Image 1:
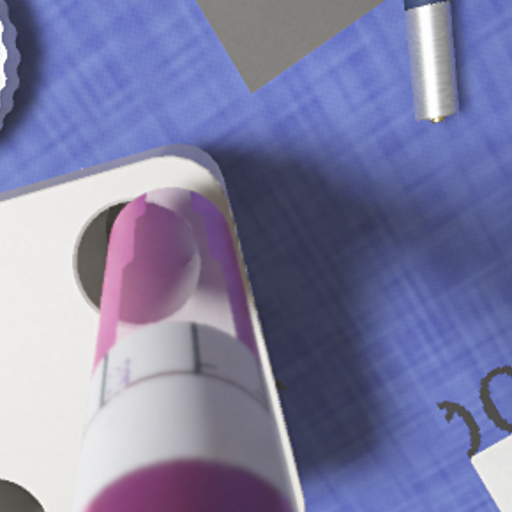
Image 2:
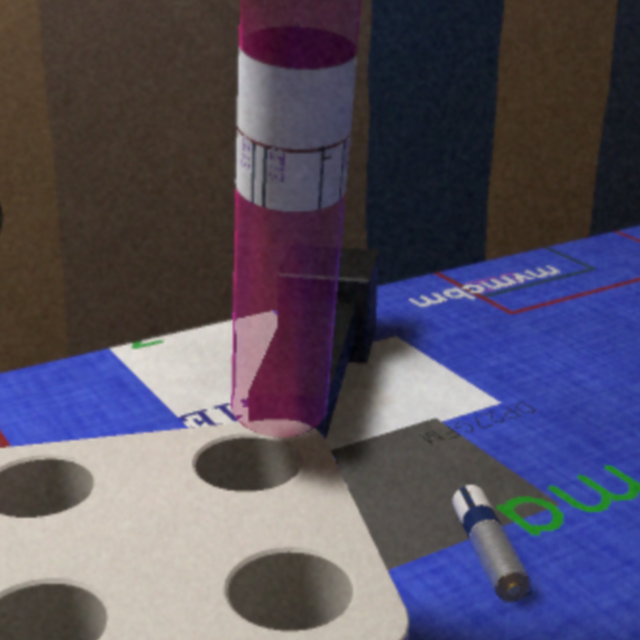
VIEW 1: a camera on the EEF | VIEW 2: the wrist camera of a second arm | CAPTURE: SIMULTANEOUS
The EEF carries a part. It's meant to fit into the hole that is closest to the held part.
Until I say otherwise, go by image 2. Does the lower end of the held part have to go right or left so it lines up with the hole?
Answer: left
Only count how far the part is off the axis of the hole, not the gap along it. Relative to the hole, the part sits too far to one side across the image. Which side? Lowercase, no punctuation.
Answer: right
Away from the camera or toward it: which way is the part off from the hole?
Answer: away
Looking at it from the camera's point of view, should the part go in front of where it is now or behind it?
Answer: front
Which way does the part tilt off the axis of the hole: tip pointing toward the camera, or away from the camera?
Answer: away
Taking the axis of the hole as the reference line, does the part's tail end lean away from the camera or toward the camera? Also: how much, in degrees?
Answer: toward, 11°
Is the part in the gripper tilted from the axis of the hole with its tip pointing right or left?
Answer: left
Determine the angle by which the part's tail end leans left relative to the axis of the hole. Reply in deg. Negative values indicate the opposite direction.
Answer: -2
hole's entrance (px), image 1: x=138, y=264
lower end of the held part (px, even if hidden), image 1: x=171, y=247
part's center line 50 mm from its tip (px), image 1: x=177, y=370
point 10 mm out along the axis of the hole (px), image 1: x=134, y=274
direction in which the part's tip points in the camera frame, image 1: [-0.04, -0.51, 0.86]
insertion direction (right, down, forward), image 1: [0.01, -0.35, 0.94]
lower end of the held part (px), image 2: x=278, y=408
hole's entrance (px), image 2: x=247, y=461
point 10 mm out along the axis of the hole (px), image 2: x=247, y=423
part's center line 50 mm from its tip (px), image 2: x=288, y=224
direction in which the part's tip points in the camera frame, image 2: [-0.06, 0.84, 0.55]
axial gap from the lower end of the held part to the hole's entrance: 11.3 mm
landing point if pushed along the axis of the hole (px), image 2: x=279, y=450
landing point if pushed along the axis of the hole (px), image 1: x=173, y=238
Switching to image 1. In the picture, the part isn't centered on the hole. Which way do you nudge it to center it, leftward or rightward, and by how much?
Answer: Leftward, 7.1 mm
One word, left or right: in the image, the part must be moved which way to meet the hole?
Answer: left
